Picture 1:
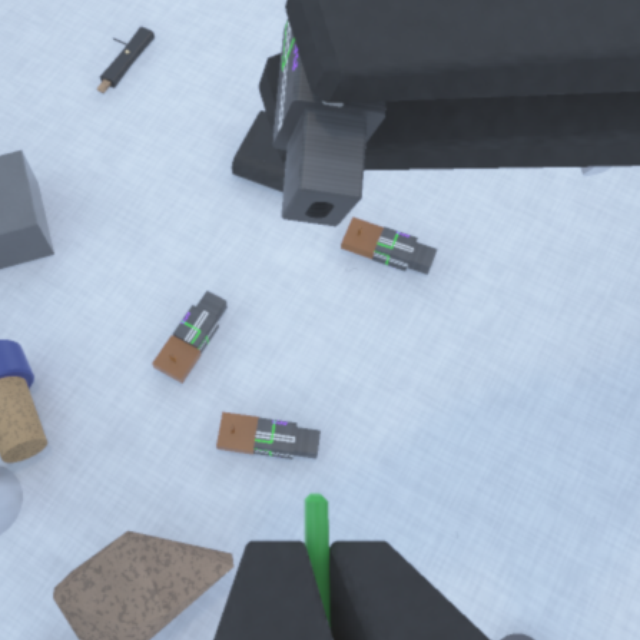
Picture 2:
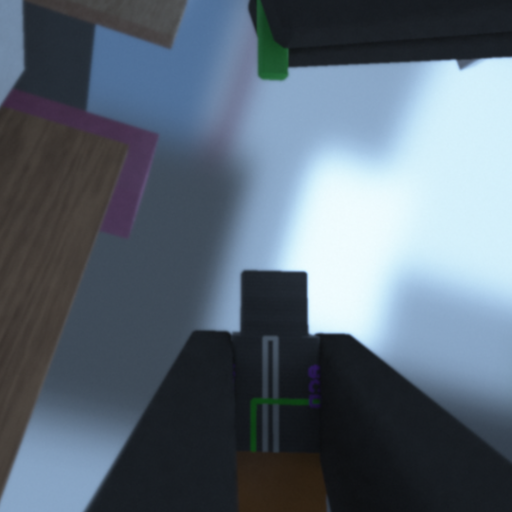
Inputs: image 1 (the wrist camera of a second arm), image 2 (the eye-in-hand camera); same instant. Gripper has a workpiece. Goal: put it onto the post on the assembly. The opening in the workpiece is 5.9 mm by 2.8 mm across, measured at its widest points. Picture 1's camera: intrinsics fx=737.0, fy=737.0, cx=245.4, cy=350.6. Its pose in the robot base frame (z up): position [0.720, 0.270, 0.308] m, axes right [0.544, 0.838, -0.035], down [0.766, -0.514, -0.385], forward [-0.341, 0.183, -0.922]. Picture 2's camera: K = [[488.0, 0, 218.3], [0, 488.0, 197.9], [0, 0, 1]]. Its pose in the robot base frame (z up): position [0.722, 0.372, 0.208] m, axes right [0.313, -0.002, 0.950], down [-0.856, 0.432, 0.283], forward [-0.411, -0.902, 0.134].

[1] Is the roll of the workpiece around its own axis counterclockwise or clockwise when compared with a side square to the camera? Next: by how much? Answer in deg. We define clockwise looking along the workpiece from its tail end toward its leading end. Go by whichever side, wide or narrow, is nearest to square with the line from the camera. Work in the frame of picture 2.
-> clockwise, 6°
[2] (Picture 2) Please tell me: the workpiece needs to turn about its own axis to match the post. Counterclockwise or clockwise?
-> clockwise
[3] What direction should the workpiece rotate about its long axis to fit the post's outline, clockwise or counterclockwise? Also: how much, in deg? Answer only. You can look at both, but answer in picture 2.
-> clockwise, 8°
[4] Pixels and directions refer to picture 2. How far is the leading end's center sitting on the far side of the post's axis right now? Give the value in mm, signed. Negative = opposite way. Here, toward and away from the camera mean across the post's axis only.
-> -1.0
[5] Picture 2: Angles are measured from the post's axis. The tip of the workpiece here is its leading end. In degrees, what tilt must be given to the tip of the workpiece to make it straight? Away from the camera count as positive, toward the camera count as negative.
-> -6°
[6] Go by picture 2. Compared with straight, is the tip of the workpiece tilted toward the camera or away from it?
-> The tip is tilted 6° away from the camera.
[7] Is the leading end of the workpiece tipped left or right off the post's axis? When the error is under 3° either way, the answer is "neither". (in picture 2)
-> neither
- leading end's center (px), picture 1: (319, 210)
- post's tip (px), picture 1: (316, 494)
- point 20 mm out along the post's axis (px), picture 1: (314, 323)
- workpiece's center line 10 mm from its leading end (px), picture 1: (325, 133)
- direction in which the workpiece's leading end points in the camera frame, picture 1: [-0.09, 0.98, -0.16]
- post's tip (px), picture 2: (273, 79)
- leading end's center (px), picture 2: (272, 271)
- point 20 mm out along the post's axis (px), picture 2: (274, 189)
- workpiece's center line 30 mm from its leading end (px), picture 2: (273, 465)
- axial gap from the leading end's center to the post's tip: 34.1 mm
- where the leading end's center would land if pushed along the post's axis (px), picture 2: (269, 77)
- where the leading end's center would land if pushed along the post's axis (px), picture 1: (323, 494)
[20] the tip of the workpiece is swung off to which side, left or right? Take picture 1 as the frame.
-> left
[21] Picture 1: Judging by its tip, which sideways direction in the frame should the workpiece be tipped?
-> Right
